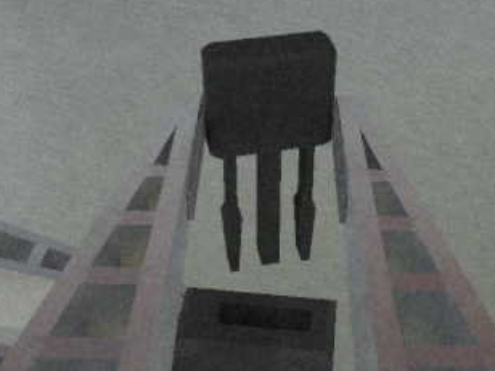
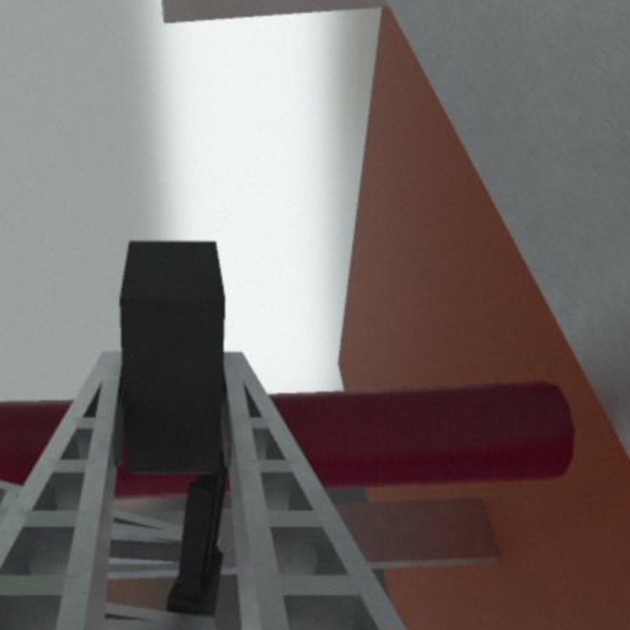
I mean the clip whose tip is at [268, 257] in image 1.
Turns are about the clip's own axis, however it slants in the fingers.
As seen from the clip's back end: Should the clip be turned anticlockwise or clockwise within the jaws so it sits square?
clockwise
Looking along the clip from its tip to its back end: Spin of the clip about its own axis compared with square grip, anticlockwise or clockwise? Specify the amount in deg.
13 degrees clockwise
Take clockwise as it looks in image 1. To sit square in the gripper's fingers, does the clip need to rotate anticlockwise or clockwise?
clockwise
